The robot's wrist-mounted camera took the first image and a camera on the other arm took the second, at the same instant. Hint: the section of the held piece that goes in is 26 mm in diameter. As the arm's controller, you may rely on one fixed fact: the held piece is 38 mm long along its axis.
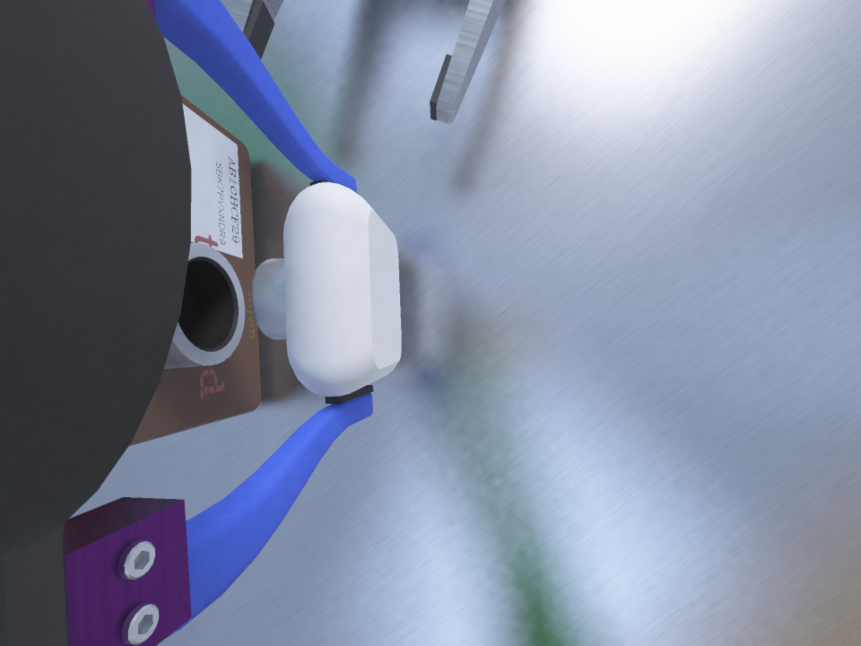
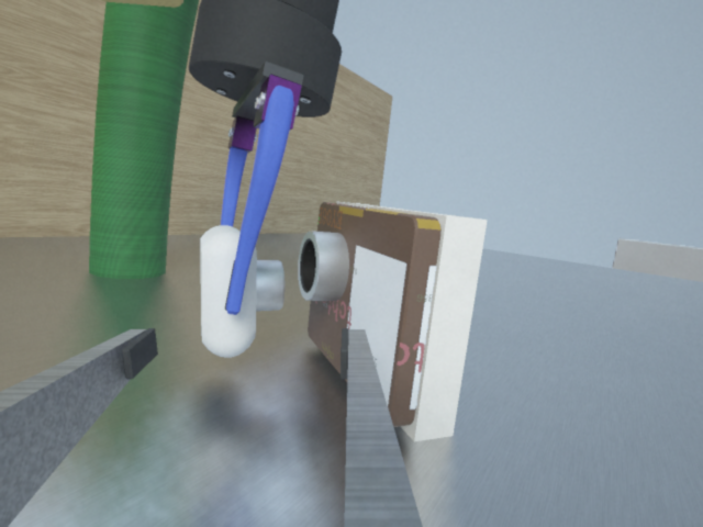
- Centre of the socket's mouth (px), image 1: (209, 304)
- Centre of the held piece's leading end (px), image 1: (271, 299)
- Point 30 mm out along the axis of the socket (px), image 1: (301, 295)
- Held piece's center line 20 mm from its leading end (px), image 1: (330, 296)
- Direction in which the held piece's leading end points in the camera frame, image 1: [-0.99, 0.04, 0.10]
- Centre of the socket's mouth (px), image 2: (307, 265)
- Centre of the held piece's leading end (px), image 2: (280, 284)
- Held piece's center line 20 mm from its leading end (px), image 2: (240, 285)
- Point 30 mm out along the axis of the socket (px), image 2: (250, 263)
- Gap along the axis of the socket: 14 mm
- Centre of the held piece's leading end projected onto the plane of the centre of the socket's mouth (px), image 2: (306, 285)
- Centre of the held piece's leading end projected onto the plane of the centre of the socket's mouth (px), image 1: (231, 303)
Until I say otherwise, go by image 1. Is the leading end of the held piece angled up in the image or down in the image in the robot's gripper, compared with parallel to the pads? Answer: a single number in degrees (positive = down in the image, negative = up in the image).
-2
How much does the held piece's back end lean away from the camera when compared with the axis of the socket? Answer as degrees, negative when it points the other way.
+3
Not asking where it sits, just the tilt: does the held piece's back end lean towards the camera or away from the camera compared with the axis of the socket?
Away
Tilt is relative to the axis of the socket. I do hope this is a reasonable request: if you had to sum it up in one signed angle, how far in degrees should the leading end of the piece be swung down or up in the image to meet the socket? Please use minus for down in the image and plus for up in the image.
-2°
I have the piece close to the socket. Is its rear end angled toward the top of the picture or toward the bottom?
Bottom
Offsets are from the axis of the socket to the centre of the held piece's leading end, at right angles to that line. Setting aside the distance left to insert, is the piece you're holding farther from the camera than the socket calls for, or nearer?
Farther
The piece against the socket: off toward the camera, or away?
away
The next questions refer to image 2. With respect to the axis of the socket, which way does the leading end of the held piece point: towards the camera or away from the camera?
Towards
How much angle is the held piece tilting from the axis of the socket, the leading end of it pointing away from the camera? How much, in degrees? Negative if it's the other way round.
-3
